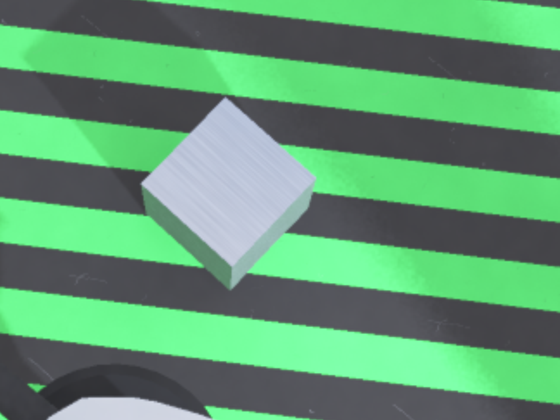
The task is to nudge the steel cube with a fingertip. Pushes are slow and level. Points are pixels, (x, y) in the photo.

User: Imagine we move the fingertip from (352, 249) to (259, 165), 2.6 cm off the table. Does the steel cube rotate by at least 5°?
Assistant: Yes
